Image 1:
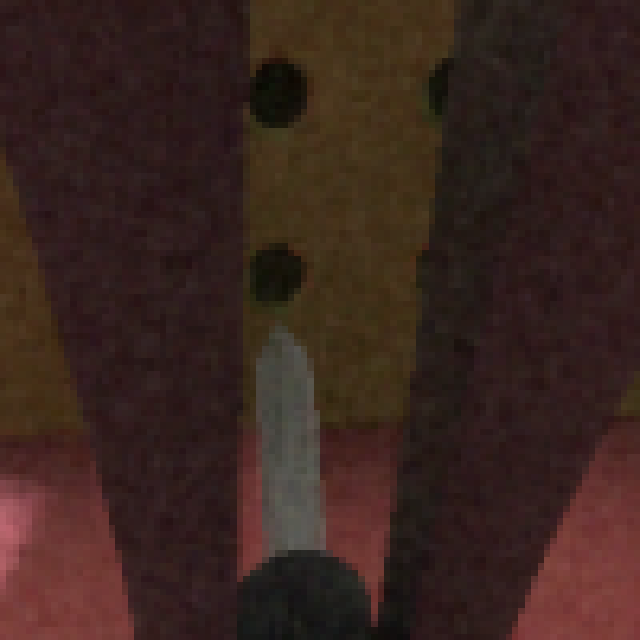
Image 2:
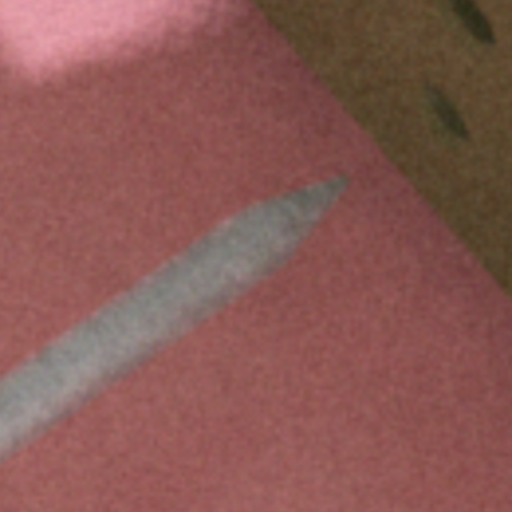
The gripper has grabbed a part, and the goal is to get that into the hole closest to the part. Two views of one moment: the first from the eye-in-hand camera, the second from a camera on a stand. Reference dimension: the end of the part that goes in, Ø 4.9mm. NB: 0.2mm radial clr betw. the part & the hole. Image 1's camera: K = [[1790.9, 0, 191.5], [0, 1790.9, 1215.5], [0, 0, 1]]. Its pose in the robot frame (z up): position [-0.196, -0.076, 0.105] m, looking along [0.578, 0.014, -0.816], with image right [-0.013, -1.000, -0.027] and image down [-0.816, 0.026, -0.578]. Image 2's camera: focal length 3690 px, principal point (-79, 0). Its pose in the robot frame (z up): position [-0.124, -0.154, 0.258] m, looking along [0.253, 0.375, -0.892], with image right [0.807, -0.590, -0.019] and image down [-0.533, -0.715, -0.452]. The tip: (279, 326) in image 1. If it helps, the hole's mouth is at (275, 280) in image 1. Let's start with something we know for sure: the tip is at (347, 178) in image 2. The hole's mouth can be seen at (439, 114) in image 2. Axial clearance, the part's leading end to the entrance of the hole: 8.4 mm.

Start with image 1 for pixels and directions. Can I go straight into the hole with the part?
Yes. It's lined up and straight, so push it straight in.

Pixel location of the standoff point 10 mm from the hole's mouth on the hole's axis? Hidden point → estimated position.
(280, 338)

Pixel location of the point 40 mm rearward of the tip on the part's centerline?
(300, 607)

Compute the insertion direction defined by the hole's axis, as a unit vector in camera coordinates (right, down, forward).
[-0.01, -0.82, 0.58]

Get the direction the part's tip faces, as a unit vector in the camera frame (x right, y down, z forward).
[-0.01, -0.82, 0.58]

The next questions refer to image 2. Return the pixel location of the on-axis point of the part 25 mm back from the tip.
(61, 377)

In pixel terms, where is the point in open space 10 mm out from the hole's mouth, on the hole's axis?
(328, 192)

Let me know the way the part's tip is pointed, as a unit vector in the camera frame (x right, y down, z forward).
[0.81, -0.53, 0.25]

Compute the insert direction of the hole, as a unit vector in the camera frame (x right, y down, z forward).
[0.81, -0.53, 0.25]

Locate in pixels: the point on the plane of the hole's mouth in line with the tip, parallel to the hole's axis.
(439, 113)

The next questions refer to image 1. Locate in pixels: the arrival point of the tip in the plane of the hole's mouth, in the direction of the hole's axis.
(276, 278)

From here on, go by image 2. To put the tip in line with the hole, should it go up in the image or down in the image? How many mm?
down, 0.1 mm

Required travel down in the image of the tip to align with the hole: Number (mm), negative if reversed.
0.1
